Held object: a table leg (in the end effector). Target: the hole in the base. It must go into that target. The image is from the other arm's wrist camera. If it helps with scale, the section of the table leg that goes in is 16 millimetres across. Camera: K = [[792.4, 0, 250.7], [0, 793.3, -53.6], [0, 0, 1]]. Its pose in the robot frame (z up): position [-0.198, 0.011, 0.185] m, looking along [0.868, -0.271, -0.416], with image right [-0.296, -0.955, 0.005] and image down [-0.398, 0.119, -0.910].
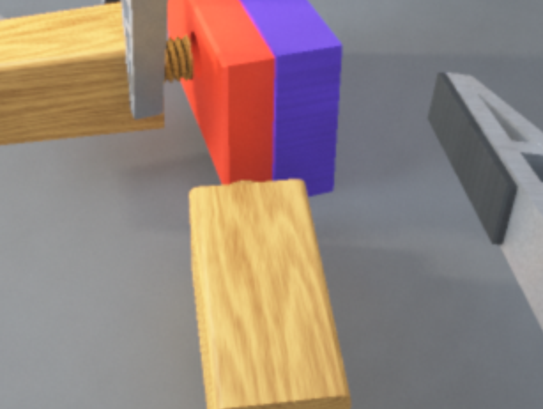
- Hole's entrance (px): [195, 54]
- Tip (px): [190, 57]
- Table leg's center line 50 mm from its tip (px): [37, 76]
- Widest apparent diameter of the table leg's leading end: 43 px
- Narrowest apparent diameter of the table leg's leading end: 6 px
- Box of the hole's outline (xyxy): [190, 31, 201, 78]
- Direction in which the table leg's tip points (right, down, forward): [0.97, -0.09, 0.23]
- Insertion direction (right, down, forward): [0.96, -0.12, 0.27]
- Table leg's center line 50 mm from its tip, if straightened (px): [37, 81]
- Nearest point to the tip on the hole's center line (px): [186, 56]
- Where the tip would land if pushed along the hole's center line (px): [199, 55]

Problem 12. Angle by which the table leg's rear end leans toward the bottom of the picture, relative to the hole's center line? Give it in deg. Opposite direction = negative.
-2

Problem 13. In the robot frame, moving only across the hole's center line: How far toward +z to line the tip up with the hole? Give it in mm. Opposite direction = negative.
-3

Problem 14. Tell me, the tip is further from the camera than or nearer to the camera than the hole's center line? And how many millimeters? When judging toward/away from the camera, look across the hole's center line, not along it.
Unclear from this view: somewhere between 10 mm nearer and 4 mm further. I'd look again from closer, or from another side.

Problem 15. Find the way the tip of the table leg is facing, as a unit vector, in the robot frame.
[-0.05, -1.00, 0.00]

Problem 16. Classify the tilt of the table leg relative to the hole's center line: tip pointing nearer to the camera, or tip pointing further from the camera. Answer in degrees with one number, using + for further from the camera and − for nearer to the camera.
-3

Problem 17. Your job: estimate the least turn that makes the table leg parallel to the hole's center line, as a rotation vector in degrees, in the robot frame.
[0, 0, 3]
